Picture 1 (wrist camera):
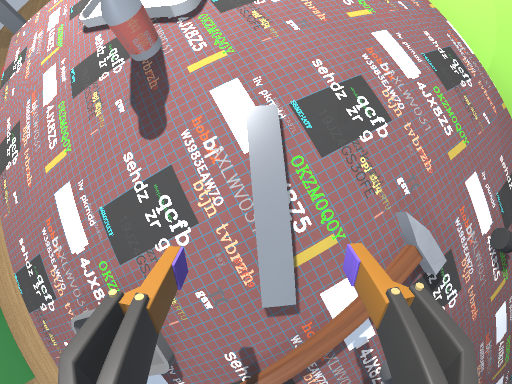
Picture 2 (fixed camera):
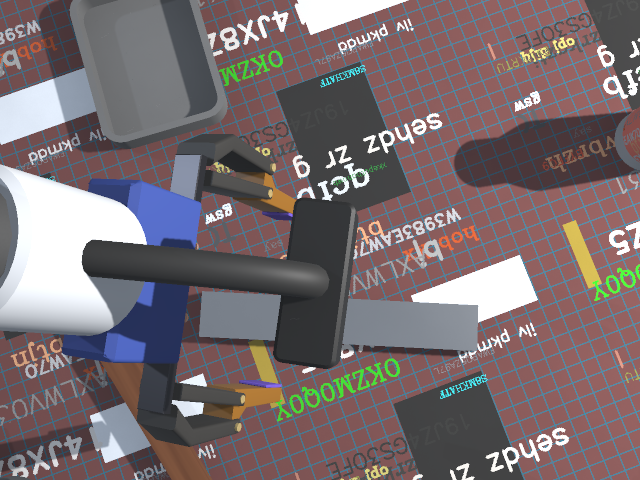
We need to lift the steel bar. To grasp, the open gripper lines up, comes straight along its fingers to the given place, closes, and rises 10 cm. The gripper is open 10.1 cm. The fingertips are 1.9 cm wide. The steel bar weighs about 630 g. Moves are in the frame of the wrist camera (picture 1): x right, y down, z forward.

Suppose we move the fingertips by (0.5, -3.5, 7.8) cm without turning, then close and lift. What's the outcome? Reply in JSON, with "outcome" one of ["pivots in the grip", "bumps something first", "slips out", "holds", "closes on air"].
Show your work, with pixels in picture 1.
Open fingertips: (214, 199) and (320, 198)
Their height above the table: 1.2 cm
Way in: clear.
The fingers overlap it by 0.5 cm from their tips.
Width at the pads: 3.3 cm
Once gripped, the pads press on it about 5° from head-on.
Weight: about 630 g
Center of mass: (270, 203)
The pads can hold that.
Answer: {"outcome": "holds"}

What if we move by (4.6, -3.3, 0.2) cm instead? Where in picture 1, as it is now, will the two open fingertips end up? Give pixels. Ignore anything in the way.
(259, 208) and (403, 204)

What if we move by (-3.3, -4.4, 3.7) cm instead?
(159, 190) and (287, 188)

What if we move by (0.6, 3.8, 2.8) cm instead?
(207, 295) and (335, 291)

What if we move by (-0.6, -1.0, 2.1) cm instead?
(185, 237) and (327, 236)

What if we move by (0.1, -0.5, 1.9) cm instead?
(194, 245) and (337, 242)

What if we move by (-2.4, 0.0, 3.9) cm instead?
(171, 244) and (297, 244)

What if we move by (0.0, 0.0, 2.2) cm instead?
(194, 251) and (334, 248)
